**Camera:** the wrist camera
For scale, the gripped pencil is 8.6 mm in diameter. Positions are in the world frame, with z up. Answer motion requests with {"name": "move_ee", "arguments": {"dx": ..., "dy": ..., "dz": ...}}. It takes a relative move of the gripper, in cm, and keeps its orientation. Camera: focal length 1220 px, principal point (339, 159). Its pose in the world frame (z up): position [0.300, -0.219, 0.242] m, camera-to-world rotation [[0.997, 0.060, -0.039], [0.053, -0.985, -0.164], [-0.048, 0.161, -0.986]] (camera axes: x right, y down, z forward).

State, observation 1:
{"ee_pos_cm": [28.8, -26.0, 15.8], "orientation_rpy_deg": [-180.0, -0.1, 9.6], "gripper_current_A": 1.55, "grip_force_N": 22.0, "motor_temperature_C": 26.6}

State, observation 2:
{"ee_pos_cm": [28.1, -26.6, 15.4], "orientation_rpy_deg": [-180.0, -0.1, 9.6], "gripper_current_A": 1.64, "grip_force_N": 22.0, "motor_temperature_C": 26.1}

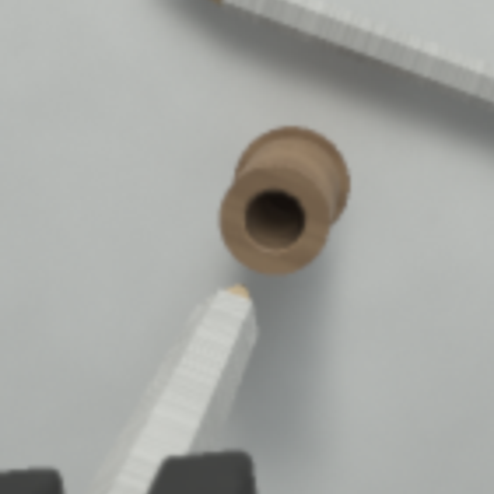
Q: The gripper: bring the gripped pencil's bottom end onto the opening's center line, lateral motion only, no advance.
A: {"name": "move_ee", "arguments": {"dx": 0.0, "dy": 0.0, "dz": 0.0}}
